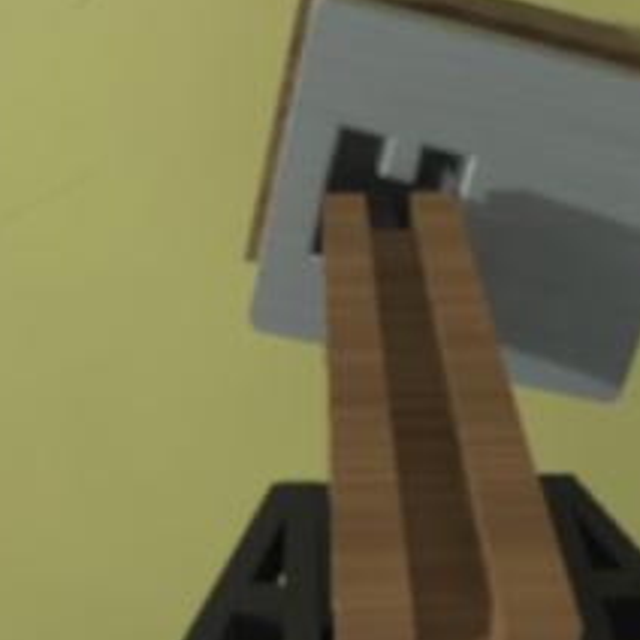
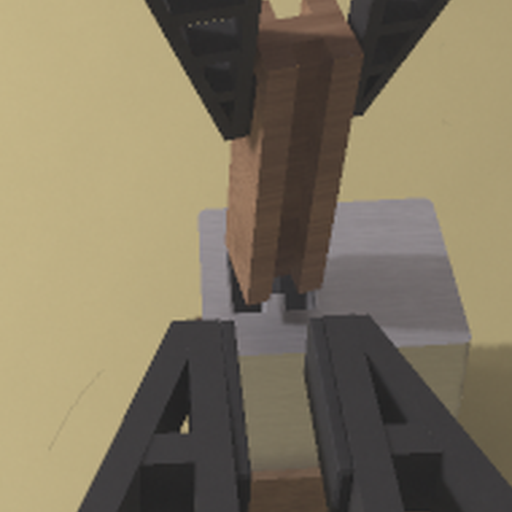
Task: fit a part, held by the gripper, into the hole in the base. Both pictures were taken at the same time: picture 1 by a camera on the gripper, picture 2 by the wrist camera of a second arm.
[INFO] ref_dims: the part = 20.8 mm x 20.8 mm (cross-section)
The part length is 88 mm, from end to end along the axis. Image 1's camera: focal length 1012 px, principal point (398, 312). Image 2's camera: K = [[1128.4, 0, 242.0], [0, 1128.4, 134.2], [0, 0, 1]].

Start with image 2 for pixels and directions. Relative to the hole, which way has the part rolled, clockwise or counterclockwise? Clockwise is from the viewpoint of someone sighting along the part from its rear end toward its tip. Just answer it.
Counterclockwise
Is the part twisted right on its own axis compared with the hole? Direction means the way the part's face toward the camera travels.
Yes
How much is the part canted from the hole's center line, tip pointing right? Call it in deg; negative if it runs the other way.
-4
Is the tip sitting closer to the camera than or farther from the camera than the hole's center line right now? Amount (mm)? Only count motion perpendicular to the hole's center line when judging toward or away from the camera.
5.0 mm closer
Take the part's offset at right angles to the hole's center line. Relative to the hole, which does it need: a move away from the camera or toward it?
away
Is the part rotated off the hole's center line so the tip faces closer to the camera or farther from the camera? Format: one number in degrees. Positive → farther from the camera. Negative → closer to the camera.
11
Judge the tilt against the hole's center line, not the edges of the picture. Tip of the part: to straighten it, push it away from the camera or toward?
Toward
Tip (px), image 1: (386, 251)
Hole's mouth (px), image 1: (390, 207)
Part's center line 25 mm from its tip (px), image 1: (398, 333)
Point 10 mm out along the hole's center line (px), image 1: (394, 222)
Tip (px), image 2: (272, 265)
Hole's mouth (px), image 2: (271, 279)
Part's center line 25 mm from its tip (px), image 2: (279, 209)
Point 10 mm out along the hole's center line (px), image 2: (271, 253)
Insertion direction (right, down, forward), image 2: [0.02, 0.79, 0.62]
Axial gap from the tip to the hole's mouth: 10.3 mm
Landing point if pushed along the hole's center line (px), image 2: (272, 292)
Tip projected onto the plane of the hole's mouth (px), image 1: (382, 235)
